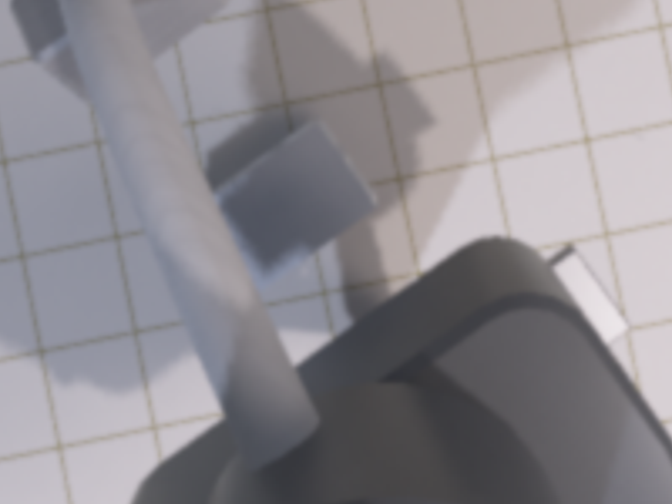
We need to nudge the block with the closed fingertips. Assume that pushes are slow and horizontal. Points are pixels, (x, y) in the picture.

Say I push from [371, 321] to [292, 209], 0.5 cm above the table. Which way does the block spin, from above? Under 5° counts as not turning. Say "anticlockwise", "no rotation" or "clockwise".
no rotation
